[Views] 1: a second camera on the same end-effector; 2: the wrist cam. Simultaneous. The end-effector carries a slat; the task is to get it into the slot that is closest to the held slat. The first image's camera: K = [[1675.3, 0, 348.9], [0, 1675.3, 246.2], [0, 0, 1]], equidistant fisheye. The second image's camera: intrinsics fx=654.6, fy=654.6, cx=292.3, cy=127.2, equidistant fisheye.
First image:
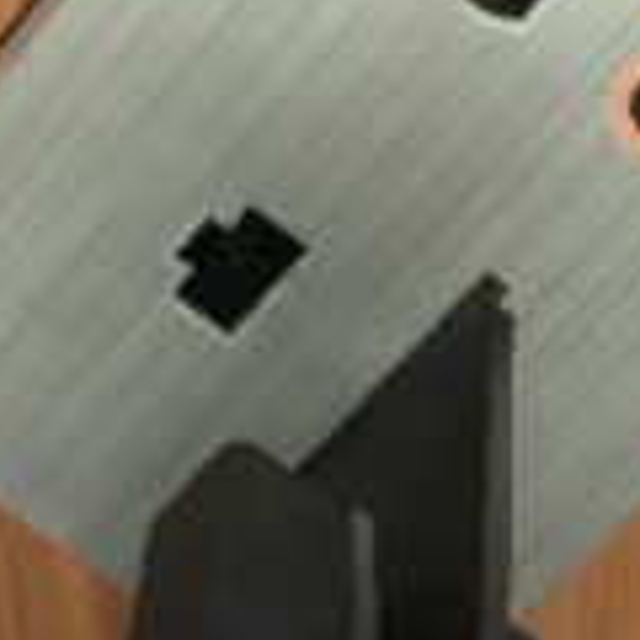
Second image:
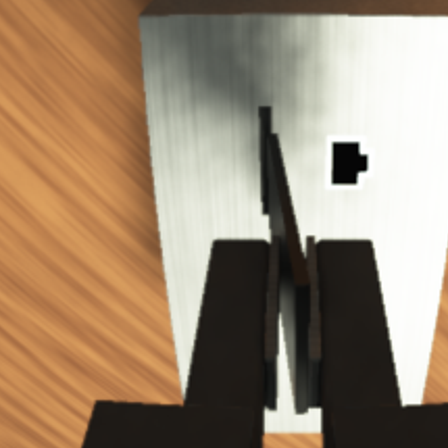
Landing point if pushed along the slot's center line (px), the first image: (393, 361)
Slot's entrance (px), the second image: (266, 163)
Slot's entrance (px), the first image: (396, 386)
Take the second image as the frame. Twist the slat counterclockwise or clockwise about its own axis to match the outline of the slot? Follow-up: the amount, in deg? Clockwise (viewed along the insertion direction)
0 degrees
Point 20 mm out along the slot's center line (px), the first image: (402, 501)
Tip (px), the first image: (396, 415)
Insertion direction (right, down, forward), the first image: [0.00, -0.41, 0.91]
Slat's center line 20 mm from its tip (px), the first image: (378, 529)
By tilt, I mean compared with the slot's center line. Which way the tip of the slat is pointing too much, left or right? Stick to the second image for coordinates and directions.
It points too much to the left.
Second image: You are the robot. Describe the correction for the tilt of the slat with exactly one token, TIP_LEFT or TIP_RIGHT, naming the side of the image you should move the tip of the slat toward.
TIP_RIGHT
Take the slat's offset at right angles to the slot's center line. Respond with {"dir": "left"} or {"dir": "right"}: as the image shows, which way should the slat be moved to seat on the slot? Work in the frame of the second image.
{"dir": "left"}
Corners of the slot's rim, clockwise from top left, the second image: (258, 106), (271, 106), (273, 215), (261, 215)
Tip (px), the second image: (273, 190)
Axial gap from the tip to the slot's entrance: 10 mm
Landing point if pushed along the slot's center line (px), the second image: (274, 170)
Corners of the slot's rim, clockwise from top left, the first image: (487, 270), (511, 289), (310, 494), (287, 477)
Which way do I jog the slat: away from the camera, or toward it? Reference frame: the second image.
toward
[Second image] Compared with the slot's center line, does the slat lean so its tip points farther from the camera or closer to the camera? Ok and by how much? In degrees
Farther, 1 degree
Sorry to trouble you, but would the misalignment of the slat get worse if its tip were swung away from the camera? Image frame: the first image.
Yes
